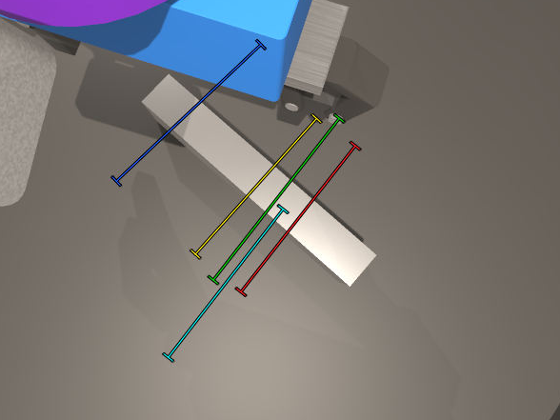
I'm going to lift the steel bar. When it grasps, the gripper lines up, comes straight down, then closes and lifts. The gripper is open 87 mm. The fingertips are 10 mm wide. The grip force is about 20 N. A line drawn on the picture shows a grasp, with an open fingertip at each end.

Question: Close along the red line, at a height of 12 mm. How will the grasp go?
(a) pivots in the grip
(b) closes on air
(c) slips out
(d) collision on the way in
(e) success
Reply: e
